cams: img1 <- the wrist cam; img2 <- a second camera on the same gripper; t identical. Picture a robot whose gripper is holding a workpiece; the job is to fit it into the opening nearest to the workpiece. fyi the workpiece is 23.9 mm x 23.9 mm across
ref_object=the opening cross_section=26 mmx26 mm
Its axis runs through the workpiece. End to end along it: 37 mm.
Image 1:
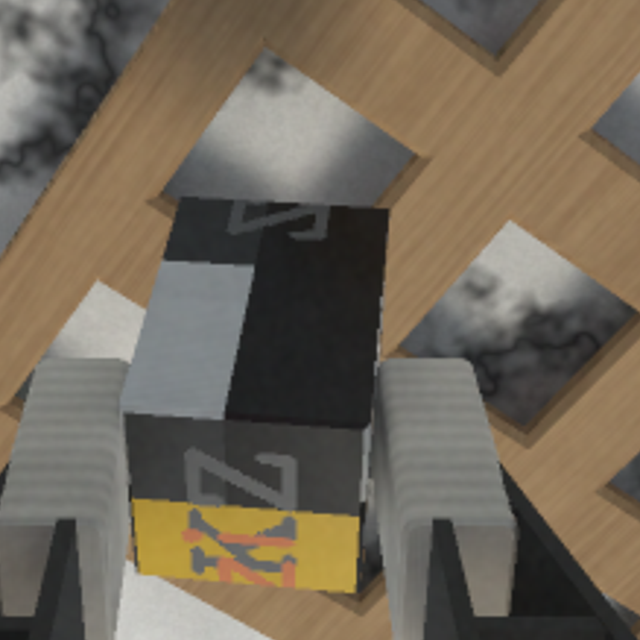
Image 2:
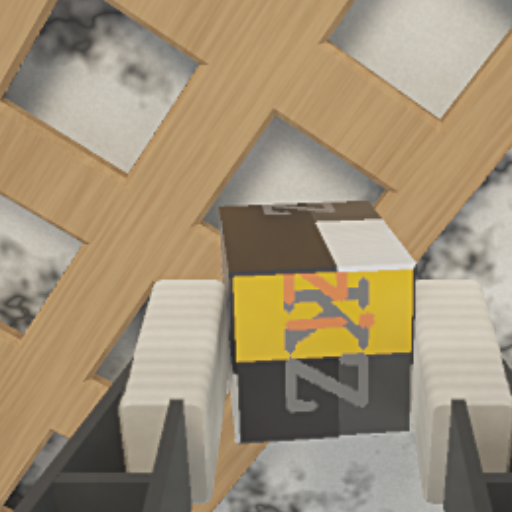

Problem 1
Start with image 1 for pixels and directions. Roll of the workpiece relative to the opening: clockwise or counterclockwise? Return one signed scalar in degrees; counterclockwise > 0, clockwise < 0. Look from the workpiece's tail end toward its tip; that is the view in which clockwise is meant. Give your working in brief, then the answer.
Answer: Across its tip, its midline runs from [190, 279] to [380, 291]
Matched to the opening, that would run from [205, 234] to [360, 334]
So it's rolled about 35° counterclockwise
So: 35

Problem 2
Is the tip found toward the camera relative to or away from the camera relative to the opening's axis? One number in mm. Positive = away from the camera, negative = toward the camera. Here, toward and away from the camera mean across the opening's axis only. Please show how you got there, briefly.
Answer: Image 1: tip at [284, 285], opening at [287, 180]
Image 2: tip at [295, 274], opening at [293, 210]
Let g be the gap along the axis, d the offset away from image 1's camera, and s the offset to the right in image 1
s ≈ -0.1 mm
In image 1 it looks 12.4 mm out along the axis: 0.39 g + 0.92 d = 12.4
In image 2 it looks 10.4 mm out along the axis: 0.38 g - 0.93 d = 10.4
Solving: g = 29.6 mm, d = 0.9 mm
So: 0.9

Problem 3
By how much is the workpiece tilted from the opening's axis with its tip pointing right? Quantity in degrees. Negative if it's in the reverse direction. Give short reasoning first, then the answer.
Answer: Tip at [284, 285]
30 mm back along its center line: [253, 457]
If it were straight, that would be at [283, 423]
The difference has a component of 29.2 px left
At about 9.77 px/mm, that's 29.2 / 9.77 = 3.0 mm
Its tail end leans asin(3.0 / 30) = 6° that way, so its tip points right
So: 6

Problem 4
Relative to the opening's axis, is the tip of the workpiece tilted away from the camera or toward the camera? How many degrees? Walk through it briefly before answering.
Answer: If it were straight, the workpiece would be seen about 27° from end-on
It's seen about 37° from end-on
Its tail end leans 37 - 27 = 10° away from the camera, so its tip points toward the camera
So: Toward, 10°

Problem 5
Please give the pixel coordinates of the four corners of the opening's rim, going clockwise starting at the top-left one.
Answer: [264, 49], [420, 159], [307, 297], [156, 199]

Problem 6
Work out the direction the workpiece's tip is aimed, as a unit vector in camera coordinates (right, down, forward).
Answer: [0.12, -0.66, 0.74]

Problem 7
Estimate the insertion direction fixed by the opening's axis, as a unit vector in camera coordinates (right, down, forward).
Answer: [0.02, -0.54, 0.84]

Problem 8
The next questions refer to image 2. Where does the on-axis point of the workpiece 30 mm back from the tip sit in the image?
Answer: [317, 337]

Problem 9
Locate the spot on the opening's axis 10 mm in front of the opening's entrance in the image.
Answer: [293, 231]

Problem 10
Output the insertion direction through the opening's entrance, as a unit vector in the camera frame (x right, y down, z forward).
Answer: [-0.02, -0.48, 0.88]

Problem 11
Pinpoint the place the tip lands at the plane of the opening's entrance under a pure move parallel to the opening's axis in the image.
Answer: [294, 206]

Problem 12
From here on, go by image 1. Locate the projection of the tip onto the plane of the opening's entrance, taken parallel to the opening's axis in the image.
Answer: [286, 185]

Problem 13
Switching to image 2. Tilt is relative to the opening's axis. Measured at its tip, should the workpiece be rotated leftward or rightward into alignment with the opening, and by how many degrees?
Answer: Rightward, 6°

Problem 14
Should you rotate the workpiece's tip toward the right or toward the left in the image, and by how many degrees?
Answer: Toward the right, 6°
